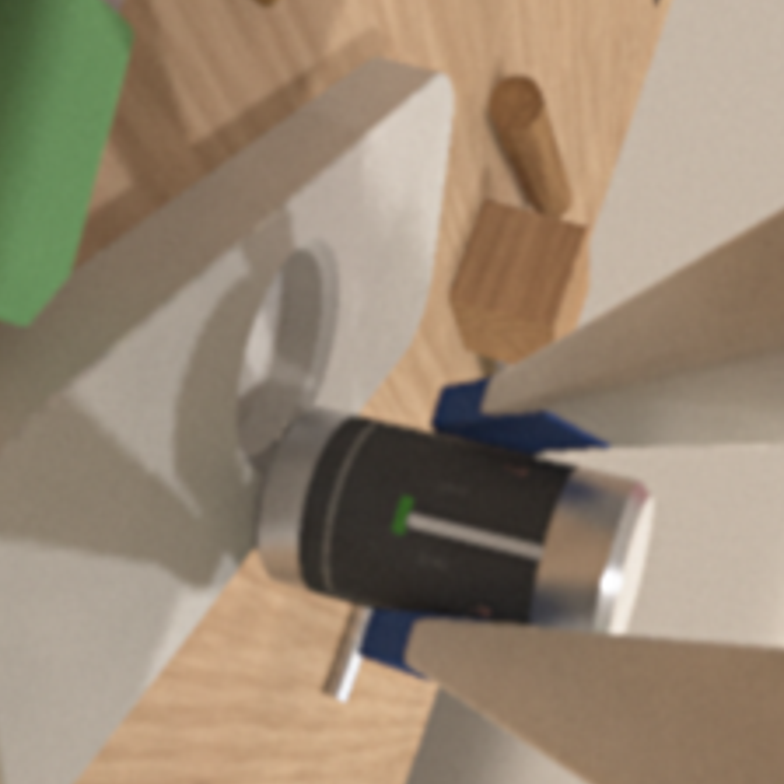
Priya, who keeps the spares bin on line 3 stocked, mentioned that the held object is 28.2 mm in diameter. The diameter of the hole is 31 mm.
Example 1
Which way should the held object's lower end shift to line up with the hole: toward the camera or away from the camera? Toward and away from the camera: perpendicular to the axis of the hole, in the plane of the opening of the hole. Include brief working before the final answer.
Leading end at (291, 492), hole at (291, 357)
Gap along the axis ≈ 2.5 mm
Pushed straight in, it lands at (276, 488)
Its miss has a component of 23.5 px away from the camera
Scale that way ≈ 2.21 px/mm
Offset = 23.5 / 2.21 = 10.6 mm
So: Toward

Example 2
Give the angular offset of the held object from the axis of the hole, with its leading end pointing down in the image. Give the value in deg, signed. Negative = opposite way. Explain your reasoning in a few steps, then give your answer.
Leading end at (291, 492)
50 mm back along its center line: (604, 571)
If it were straight, that would be at (600, 592)
The difference has a component of 22.3 px up in the image
At about 6.85 px/mm, that's 22.3 / 6.85 = 3.3 mm
Its back end leans asin(3.3 / 50) = 4° that way, so its leading end points down in the image
So: 4

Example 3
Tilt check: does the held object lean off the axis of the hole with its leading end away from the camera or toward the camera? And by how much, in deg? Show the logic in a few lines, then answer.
If it were straight, the held object would be seen about 72° from end-on
It's seen about 67° from end-on
Its back end leans 72 - 67 = 5° toward the camera, so its leading end points away from the camera
So: 5° away
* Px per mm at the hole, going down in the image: 6.9
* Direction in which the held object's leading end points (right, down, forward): [-0.94, -0.24, 0.26]
